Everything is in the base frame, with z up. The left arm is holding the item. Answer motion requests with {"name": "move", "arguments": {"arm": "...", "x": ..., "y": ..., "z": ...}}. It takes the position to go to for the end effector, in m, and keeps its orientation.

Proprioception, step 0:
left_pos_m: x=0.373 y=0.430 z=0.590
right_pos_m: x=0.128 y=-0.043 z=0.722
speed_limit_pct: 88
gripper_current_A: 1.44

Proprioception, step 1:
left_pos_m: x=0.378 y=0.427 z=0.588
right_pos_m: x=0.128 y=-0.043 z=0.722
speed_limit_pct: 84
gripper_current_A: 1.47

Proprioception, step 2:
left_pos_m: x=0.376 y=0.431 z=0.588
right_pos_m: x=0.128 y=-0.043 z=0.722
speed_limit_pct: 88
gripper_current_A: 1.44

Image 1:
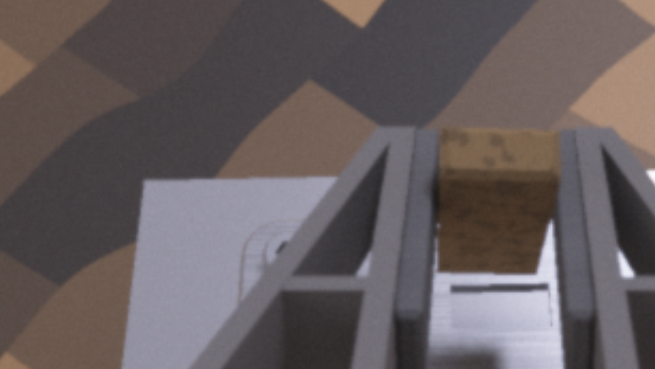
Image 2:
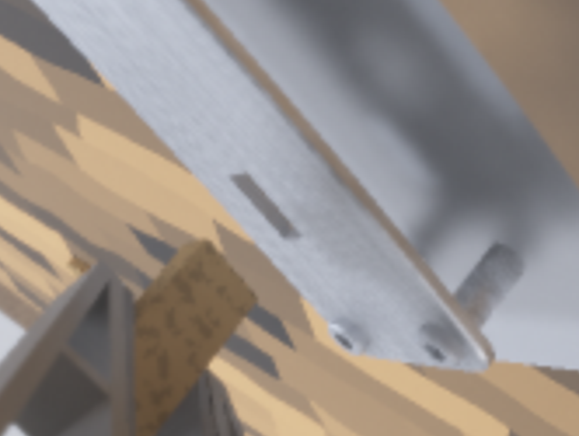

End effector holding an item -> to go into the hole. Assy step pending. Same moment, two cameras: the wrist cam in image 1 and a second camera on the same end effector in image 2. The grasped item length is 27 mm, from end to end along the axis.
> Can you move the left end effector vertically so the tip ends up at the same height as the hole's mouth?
{"name": "move", "arguments": {"arm": "left", "x": 0.376, "y": 0.431, "z": 0.579}}
